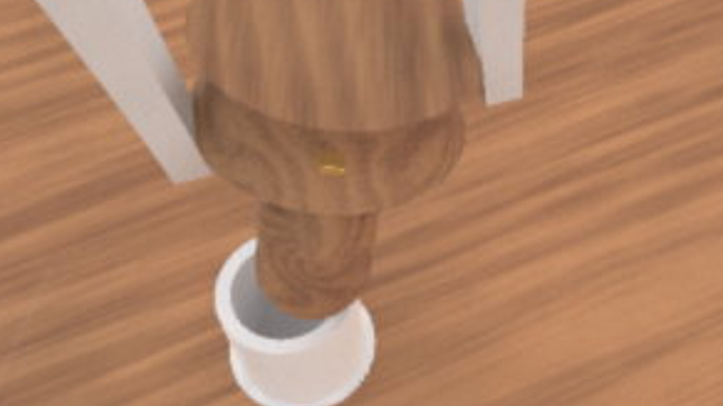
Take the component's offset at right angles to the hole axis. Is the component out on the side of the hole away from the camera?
No
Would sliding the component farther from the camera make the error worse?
No
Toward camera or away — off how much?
5 mm toward the camera.
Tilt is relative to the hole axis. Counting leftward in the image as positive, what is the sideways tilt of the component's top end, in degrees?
-14°
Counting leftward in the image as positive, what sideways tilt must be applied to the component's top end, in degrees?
14°
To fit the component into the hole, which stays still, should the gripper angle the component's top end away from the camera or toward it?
Angle the top end 9 degrees toward the camera.
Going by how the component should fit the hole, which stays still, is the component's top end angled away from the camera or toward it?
The top end is angled 9 degrees away from the camera.
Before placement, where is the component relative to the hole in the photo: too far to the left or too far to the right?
It's too far to the right.
